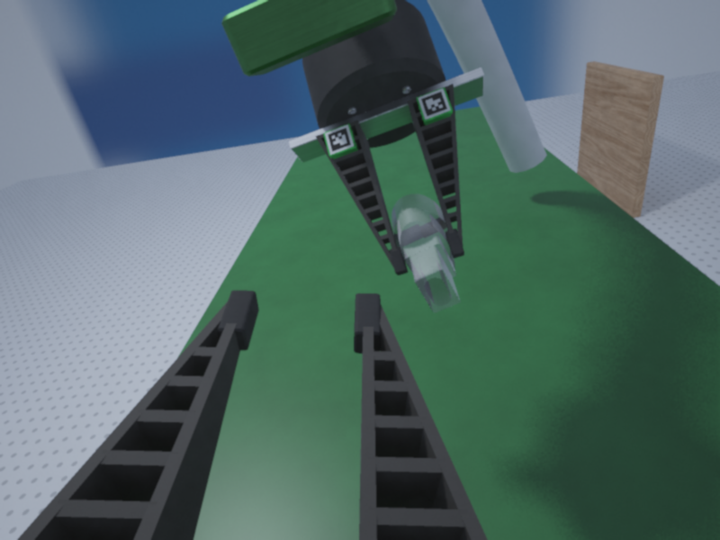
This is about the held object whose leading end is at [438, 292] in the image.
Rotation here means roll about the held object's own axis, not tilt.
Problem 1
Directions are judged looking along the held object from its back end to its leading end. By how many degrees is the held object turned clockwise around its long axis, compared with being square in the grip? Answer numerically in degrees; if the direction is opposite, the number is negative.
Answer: 9

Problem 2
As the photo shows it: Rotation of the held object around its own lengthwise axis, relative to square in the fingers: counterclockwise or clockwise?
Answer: Counterclockwise
